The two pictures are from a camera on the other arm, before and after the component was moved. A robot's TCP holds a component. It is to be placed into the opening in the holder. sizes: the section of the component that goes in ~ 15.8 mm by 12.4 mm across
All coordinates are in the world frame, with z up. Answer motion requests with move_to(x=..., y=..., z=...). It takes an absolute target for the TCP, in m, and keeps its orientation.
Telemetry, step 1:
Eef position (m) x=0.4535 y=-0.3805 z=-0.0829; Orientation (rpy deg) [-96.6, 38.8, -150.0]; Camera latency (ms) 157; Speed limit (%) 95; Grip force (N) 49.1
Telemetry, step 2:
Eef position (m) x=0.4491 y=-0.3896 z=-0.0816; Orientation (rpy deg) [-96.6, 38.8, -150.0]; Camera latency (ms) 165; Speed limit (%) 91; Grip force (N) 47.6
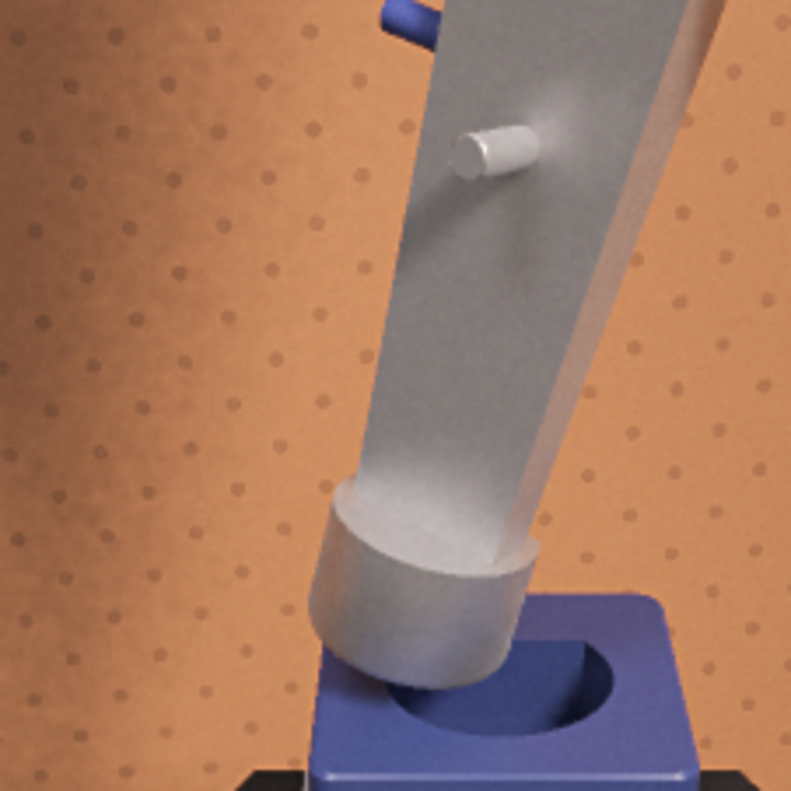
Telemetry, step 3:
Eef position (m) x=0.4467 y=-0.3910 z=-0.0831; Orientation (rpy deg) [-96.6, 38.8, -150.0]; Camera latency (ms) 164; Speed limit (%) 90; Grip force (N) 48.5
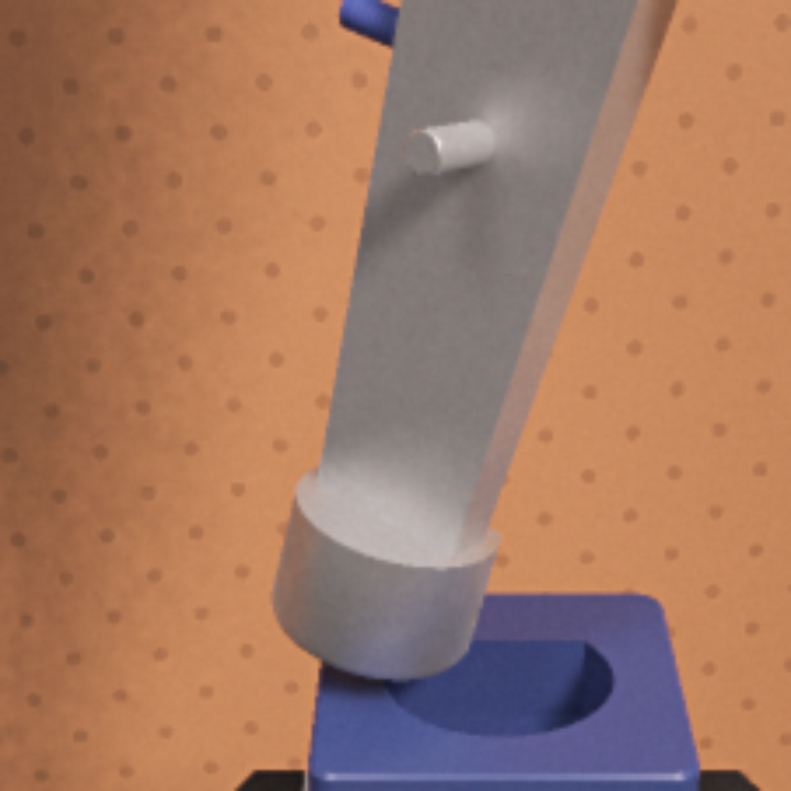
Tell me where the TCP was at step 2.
x=0.4491 y=-0.3896 z=-0.0816
